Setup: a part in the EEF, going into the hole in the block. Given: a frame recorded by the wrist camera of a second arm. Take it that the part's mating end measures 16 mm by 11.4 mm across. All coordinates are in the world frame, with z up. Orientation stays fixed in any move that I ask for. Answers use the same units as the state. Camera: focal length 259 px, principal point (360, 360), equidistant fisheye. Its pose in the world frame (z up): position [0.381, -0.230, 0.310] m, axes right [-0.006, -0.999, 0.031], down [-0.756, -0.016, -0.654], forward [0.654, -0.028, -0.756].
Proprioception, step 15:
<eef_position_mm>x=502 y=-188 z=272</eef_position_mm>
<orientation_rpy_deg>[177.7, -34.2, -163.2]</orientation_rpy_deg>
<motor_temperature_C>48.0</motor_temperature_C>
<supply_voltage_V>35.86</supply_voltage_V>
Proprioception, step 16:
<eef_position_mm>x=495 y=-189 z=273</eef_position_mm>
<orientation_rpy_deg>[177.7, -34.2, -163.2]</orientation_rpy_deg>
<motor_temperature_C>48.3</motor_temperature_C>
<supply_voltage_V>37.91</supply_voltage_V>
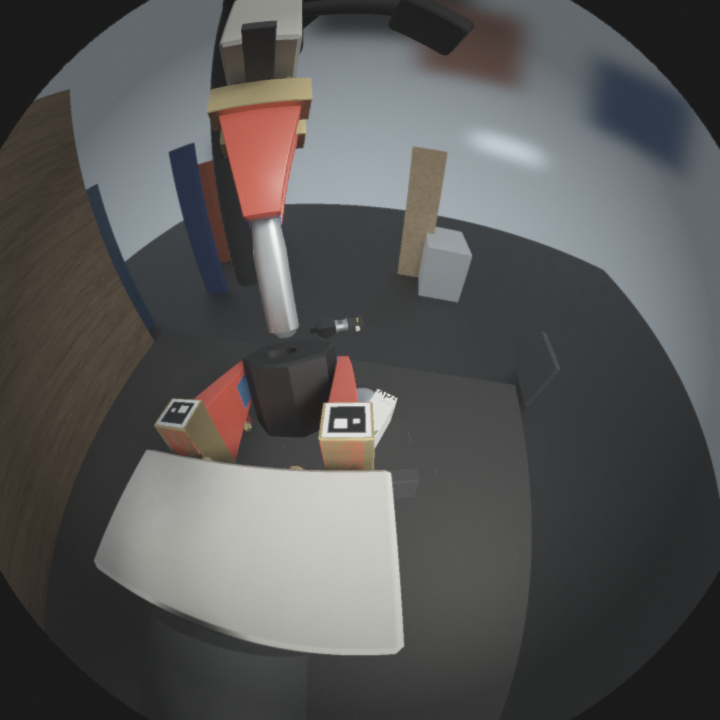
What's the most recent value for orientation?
[177.7, -34.2, -163.2]

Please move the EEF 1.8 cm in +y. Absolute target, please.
x=495 y=-171 z=273

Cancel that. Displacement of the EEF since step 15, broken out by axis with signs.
x=-7 y=-1 z=1
